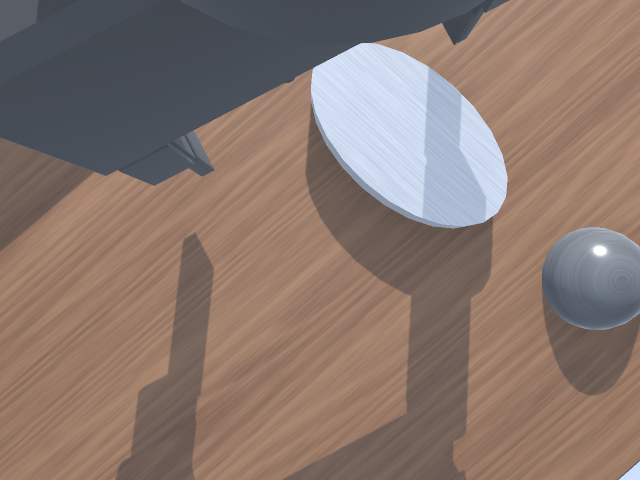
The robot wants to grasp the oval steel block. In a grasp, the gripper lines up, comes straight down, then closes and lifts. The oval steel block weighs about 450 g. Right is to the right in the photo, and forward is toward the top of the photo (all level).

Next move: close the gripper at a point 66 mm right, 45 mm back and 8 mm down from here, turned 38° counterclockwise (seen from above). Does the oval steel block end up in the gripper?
No
